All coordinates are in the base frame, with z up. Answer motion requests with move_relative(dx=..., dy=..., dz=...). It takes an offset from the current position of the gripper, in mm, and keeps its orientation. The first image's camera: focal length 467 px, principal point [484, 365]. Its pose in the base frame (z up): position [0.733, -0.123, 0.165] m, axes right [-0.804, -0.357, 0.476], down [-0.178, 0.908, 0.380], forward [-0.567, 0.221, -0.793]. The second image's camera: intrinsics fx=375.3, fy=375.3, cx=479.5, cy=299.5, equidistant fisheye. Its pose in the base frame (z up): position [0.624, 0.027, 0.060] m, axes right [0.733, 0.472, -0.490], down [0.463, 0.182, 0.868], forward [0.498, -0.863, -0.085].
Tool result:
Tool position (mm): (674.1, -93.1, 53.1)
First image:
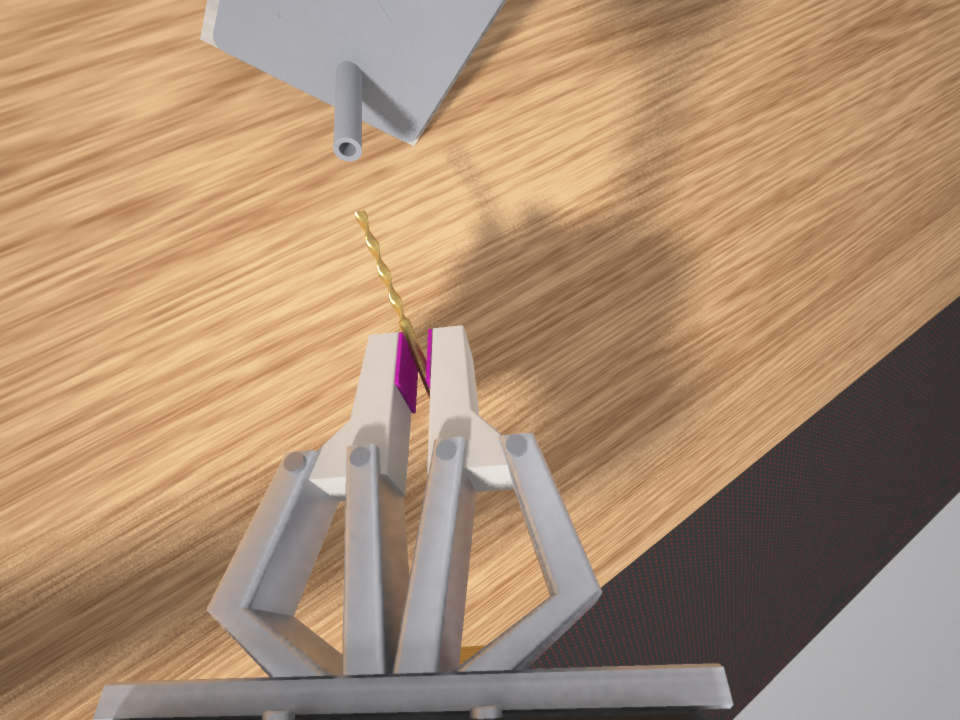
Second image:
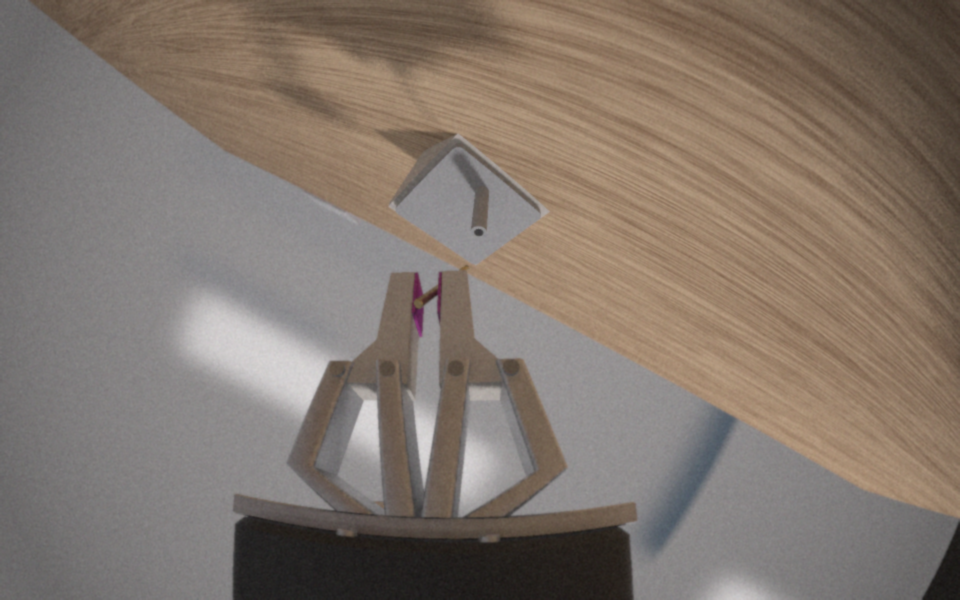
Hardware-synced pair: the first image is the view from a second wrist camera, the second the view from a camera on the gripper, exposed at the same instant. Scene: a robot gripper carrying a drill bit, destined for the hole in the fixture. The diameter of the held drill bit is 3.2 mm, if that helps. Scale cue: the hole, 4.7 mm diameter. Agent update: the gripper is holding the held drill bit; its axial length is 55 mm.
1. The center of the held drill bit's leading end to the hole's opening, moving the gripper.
move_relative(dx=2.8, dy=-14.8, dz=-19.8)
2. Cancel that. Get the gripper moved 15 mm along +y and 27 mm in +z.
move_relative(dx=0.0, dy=15.0, dz=27.0)
